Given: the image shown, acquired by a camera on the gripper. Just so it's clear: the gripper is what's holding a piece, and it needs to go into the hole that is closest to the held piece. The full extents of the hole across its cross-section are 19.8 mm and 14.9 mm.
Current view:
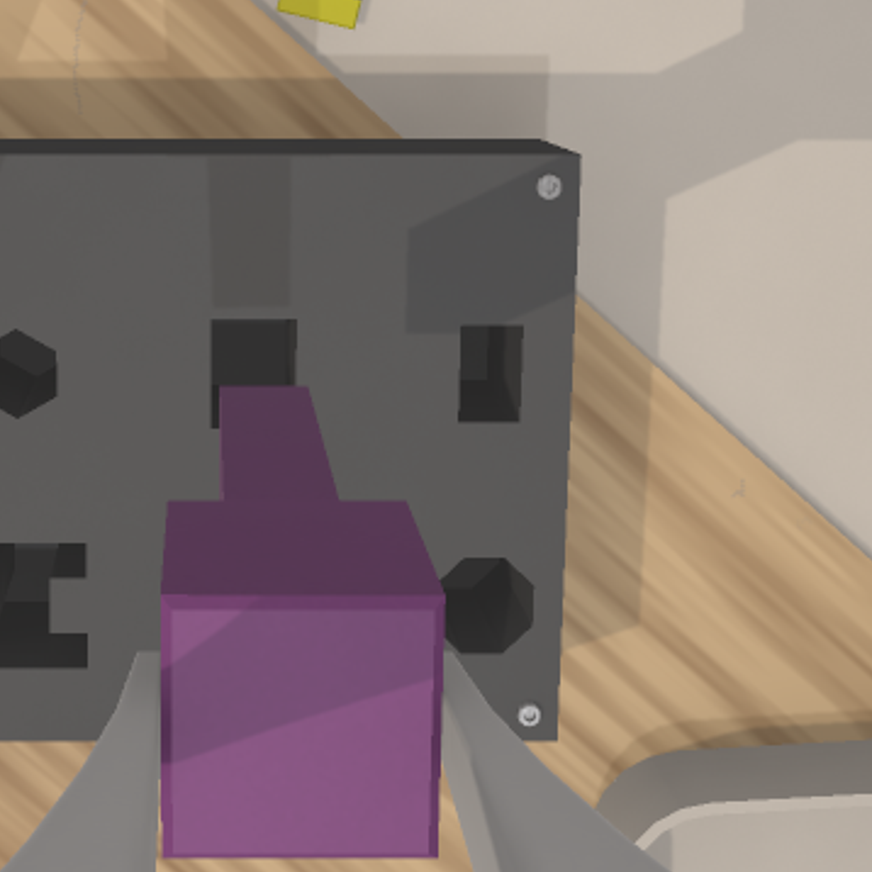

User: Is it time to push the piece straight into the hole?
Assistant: Yes. It's lined up and straight, so slide it straight in.
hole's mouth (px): (253,374)
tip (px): (263,445)
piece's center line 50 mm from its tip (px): (278,557)
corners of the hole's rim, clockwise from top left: (211,318), (296,318), (295,428), (211,428)
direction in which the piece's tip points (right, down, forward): [0.00, -0.18, 0.98]
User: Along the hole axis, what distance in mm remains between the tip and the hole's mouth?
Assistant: Hard to tell when looking along the axis: probably 32 to 62 mm. A look from the side would settle it.
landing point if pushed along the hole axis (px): (252,369)
